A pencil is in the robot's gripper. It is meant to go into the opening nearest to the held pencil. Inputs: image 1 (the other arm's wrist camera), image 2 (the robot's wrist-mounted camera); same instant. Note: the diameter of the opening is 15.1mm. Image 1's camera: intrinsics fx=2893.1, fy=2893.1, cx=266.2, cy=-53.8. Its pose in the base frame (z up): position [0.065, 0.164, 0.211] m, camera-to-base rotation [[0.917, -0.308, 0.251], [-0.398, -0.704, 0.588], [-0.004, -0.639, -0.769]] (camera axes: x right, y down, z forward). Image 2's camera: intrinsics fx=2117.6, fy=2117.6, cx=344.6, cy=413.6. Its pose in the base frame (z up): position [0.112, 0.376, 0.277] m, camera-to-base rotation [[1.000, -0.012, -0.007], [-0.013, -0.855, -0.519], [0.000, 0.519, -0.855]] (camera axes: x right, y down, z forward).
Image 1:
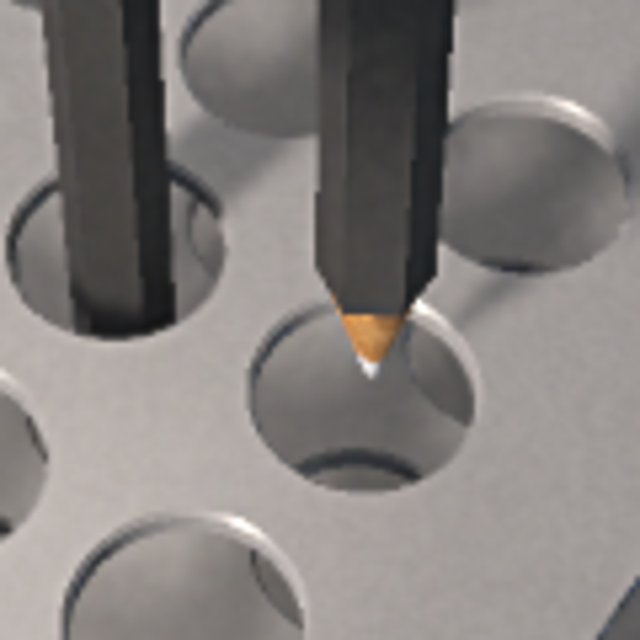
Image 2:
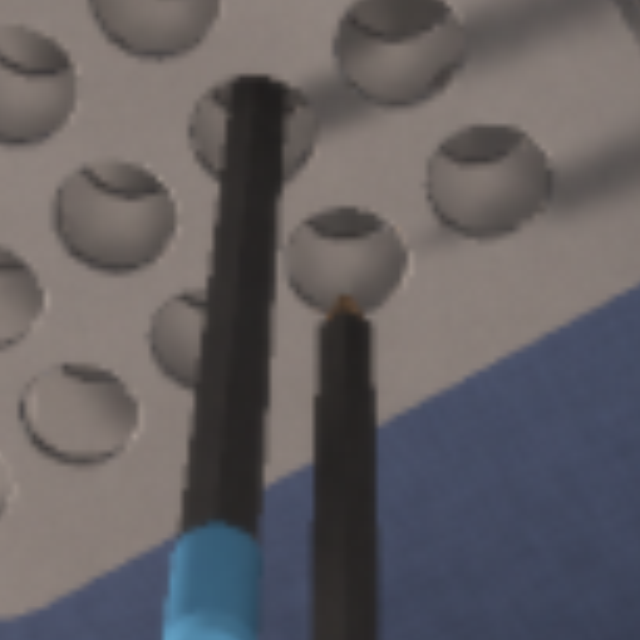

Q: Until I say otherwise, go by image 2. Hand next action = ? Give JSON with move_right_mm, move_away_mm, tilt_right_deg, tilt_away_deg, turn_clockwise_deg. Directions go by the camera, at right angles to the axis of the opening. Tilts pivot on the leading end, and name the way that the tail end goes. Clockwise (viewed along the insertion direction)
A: {"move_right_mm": 0.2, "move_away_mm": -1.4, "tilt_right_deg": 0, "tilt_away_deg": 0, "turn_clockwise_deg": 0}
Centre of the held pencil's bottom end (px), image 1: (371, 370)
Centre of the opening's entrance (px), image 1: (364, 388)
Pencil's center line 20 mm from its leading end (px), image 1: (378, 195)
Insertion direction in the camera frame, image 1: [0.00, 0.64, 0.77]
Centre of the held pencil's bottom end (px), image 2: (345, 291)
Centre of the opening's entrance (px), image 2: (347, 263)
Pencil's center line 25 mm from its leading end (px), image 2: (345, 394)
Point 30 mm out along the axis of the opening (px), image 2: (347, 385)
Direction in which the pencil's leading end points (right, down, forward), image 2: [0.00, -0.52, 0.86]
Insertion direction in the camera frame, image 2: [0.00, -0.52, 0.85]
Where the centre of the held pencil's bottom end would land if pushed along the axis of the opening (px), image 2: (345, 273)
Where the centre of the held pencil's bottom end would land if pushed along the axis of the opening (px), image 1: (370, 407)
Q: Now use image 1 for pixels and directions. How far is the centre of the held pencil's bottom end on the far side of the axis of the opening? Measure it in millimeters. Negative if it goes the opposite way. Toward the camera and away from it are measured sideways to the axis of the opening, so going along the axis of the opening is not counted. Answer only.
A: -1.4
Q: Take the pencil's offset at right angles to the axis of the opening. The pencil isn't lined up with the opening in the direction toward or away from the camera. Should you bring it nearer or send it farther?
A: Farther
